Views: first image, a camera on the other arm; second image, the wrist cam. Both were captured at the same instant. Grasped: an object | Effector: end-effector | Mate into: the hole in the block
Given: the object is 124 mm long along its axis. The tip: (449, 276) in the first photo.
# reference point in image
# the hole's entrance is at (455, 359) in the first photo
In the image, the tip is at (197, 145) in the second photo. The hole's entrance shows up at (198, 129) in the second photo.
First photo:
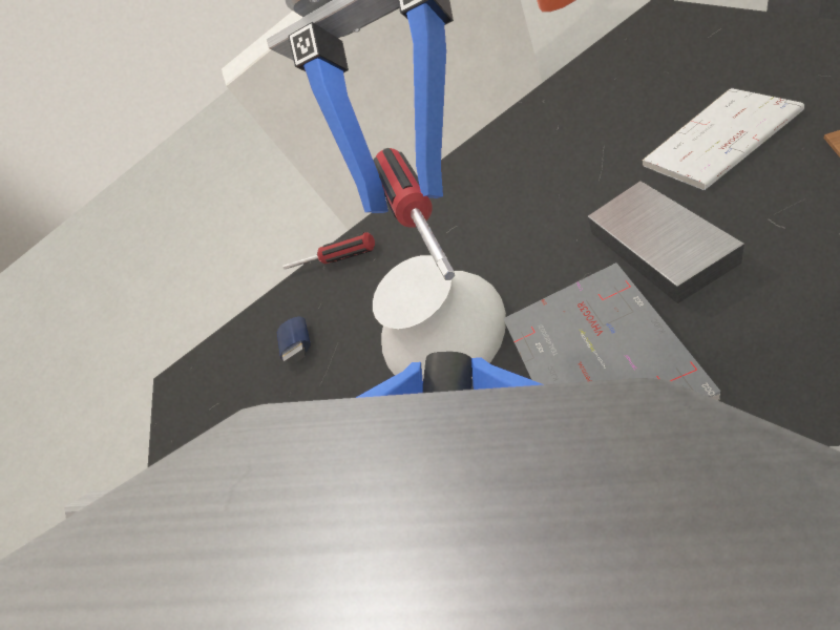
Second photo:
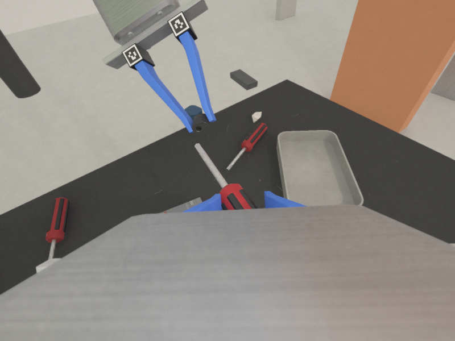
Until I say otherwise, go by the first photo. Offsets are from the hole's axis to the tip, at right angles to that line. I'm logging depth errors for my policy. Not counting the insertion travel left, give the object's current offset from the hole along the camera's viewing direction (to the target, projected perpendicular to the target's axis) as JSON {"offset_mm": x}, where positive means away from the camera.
{"offset_mm": -5.4}

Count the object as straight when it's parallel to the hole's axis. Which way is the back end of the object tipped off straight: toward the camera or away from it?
The back end is tipped away from the camera.

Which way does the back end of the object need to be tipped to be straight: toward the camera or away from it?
The back end needs to be tipped toward the camera.

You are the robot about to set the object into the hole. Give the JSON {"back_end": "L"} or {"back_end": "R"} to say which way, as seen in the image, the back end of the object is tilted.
{"back_end": "L"}

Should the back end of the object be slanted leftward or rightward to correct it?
It should be slanted rightward.

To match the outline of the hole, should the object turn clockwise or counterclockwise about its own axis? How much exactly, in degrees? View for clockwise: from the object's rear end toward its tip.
Can't tell exactly from this view: probably between 22.0° clockwise and 16.0° counterclockwise. I'd look again from closer, or from another side.
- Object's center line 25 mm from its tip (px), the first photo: (432, 244)
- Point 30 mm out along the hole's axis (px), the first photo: (460, 294)
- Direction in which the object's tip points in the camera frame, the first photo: [0.26, 0.64, -0.72]
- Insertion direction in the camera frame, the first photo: [-0.11, 0.86, -0.49]
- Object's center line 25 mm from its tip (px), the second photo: (209, 163)
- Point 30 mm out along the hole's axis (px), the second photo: (196, 147)
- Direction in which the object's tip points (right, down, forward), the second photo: [-0.49, -0.66, 0.57]
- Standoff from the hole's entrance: 35.4 mm
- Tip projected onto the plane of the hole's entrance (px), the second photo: (199, 122)
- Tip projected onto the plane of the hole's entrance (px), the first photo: (442, 352)

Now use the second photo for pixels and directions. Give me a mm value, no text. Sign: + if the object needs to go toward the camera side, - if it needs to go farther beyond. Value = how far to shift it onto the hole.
-7.5

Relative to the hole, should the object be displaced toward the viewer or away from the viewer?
Away from the viewer

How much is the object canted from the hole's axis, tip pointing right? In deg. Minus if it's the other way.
-28.3
